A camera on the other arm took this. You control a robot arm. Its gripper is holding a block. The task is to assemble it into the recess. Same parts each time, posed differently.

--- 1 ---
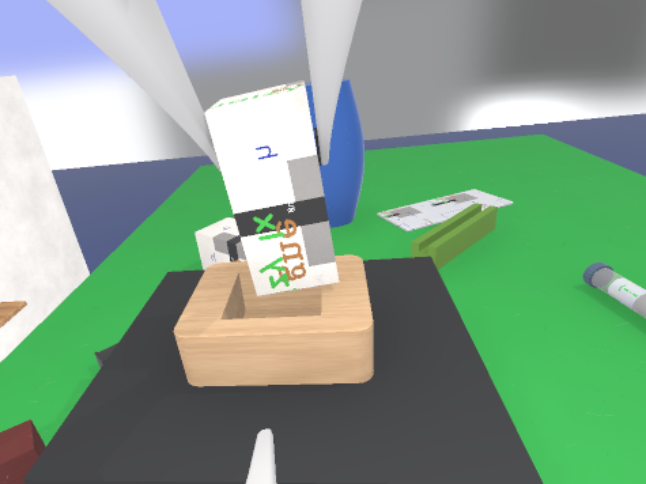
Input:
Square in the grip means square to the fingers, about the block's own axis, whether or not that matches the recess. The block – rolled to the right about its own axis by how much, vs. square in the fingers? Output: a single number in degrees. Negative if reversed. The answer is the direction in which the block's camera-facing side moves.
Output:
+3

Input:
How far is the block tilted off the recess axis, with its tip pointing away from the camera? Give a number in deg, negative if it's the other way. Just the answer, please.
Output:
0

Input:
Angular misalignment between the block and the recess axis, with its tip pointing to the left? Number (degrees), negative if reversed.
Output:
-6

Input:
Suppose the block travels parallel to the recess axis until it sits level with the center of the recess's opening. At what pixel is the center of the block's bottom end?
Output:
(298, 274)

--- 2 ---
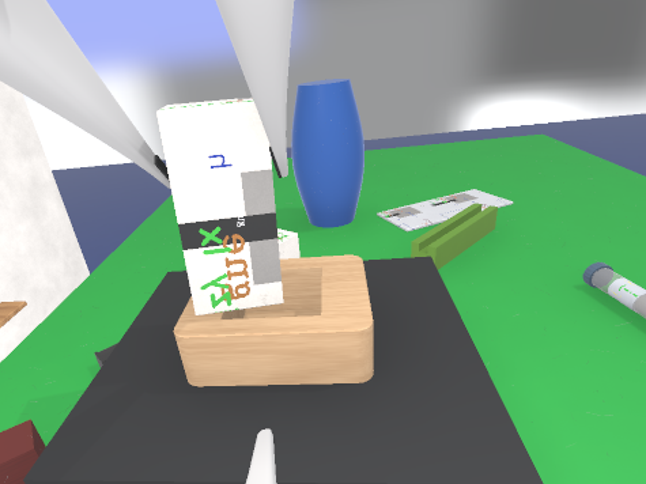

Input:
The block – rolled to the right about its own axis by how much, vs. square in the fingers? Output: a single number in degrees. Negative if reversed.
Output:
+14

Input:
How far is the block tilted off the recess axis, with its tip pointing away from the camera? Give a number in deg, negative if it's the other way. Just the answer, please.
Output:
-2

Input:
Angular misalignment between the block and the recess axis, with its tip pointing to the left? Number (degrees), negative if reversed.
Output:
+2

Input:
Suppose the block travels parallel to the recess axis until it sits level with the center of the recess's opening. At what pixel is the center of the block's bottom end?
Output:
(238, 293)

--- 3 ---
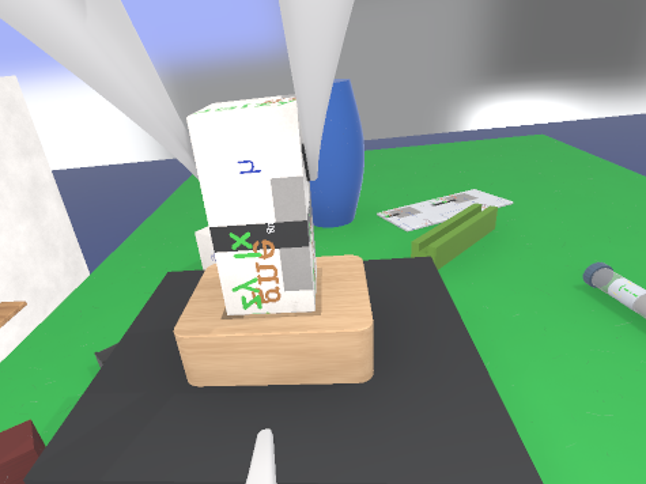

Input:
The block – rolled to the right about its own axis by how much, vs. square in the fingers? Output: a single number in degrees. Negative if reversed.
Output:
0

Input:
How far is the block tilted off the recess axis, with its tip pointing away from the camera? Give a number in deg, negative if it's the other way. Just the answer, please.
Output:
0

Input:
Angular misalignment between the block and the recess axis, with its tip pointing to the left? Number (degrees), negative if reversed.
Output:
0

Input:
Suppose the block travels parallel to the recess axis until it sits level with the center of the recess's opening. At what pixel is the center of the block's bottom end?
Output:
(275, 291)

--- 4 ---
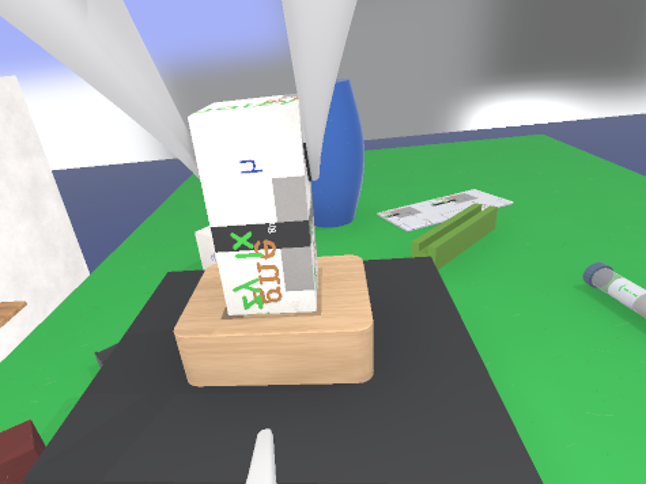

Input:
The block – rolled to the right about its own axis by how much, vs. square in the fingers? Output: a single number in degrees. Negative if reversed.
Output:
0

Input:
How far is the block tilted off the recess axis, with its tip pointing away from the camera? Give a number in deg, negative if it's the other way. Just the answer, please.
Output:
0

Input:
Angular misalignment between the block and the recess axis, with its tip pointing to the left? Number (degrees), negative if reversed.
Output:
0

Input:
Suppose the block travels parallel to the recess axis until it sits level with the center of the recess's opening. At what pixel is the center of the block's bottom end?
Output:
(276, 291)

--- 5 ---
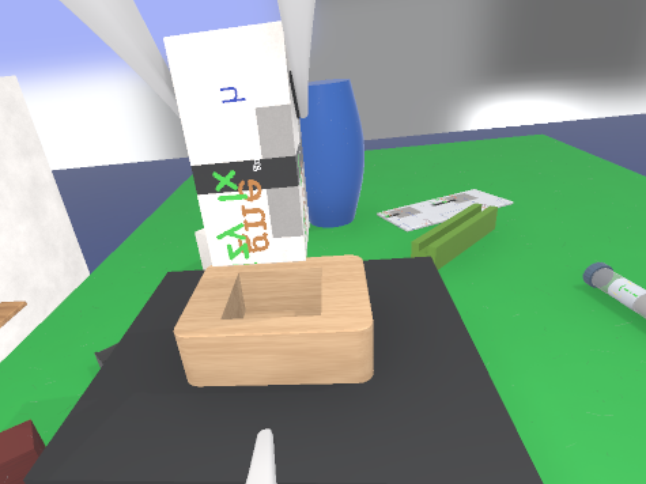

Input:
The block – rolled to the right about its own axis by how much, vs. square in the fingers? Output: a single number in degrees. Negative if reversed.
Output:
0

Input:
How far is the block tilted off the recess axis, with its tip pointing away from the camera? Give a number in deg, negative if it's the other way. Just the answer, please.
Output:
0

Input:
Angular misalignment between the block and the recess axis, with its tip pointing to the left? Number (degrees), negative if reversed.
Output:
0

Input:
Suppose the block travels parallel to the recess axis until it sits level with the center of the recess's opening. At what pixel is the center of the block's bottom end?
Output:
(271, 291)

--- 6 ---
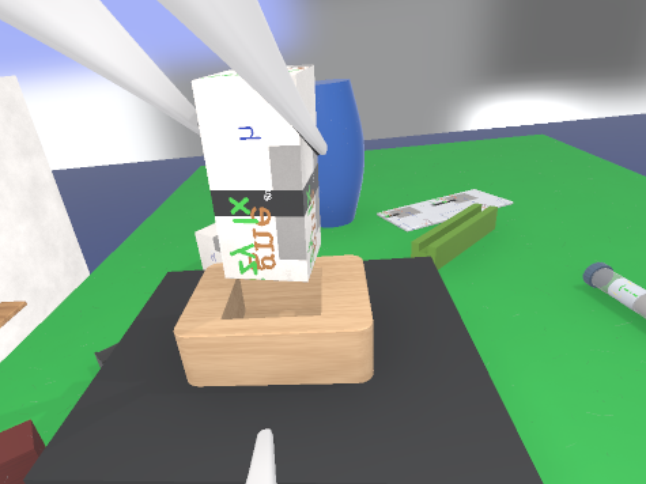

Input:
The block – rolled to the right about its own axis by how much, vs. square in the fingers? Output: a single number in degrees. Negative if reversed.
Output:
+27

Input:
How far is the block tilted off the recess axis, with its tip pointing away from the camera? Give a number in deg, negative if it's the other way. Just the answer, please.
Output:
+2

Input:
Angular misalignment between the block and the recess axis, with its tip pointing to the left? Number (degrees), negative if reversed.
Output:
+2

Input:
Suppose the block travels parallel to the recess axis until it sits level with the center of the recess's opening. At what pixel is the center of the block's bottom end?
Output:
(278, 279)

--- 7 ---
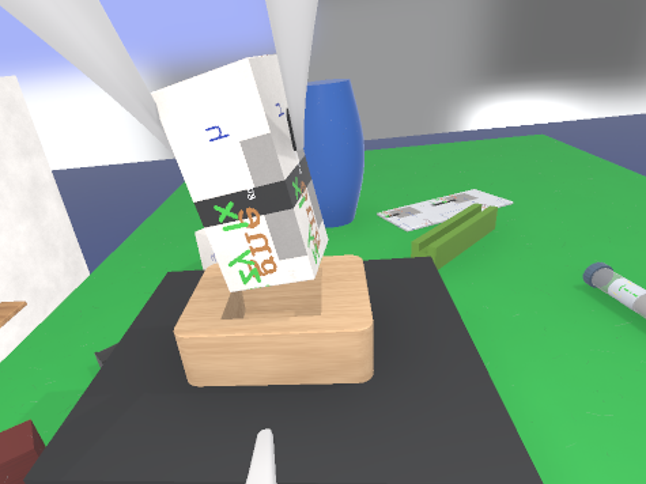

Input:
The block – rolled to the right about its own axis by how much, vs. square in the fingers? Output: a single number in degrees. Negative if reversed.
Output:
-9

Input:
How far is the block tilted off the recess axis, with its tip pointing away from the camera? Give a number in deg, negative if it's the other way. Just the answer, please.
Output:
-4

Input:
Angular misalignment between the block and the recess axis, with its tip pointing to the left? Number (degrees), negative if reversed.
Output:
-10

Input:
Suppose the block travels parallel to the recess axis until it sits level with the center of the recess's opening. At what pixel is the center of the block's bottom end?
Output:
(285, 291)

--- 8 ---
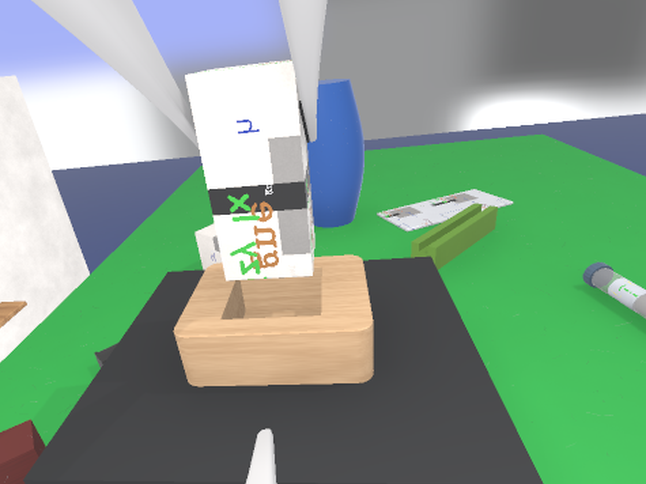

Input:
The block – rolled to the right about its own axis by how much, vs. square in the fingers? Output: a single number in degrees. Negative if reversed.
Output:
0

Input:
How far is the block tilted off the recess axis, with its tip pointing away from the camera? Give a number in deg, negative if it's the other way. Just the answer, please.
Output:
0

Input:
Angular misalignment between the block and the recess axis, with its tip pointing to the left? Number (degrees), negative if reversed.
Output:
0

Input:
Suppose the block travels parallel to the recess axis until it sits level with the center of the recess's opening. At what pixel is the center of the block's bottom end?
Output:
(276, 282)
